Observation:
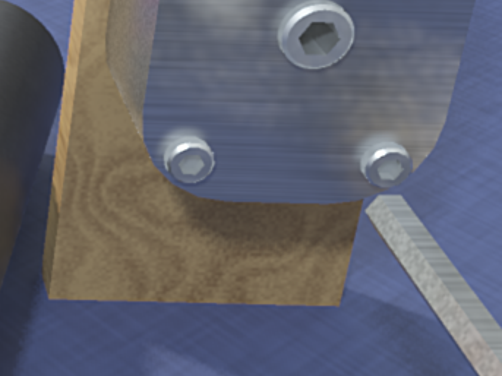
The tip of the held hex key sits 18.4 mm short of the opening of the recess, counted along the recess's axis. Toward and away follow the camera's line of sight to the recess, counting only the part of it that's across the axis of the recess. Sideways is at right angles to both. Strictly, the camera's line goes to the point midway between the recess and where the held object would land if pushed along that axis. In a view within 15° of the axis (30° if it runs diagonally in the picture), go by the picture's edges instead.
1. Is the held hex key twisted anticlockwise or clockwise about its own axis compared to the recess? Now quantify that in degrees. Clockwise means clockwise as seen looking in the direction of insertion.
2° anticlockwise
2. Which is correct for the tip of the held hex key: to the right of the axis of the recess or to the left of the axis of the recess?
left
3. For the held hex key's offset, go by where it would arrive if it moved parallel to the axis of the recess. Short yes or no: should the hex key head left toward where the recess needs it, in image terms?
No
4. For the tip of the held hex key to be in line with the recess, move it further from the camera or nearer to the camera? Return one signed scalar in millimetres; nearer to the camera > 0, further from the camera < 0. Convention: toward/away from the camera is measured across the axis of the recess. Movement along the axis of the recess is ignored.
5.9
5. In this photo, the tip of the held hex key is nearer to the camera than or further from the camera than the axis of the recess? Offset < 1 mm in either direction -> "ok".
further
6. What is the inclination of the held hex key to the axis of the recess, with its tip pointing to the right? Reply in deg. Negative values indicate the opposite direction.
0
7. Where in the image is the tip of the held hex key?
[385, 209]
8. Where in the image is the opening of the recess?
[319, 38]
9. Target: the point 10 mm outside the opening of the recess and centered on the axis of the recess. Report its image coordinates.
[360, 87]
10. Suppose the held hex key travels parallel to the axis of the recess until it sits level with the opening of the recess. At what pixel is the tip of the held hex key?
[308, 104]
